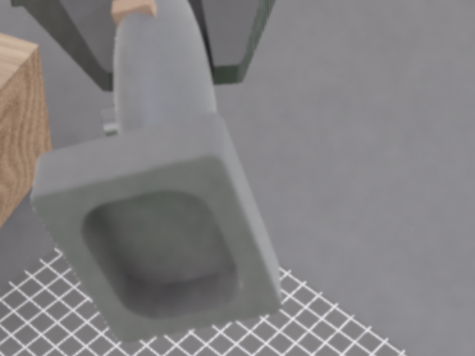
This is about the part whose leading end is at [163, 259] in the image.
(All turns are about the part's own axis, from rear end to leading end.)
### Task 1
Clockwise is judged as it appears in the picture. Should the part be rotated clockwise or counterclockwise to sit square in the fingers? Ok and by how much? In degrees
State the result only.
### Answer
19 degrees clockwise
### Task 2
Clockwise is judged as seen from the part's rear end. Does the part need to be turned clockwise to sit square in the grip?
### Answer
no
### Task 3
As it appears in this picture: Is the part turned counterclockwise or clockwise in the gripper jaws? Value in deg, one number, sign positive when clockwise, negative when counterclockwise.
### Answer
-19
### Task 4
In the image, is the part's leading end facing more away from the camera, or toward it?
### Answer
toward
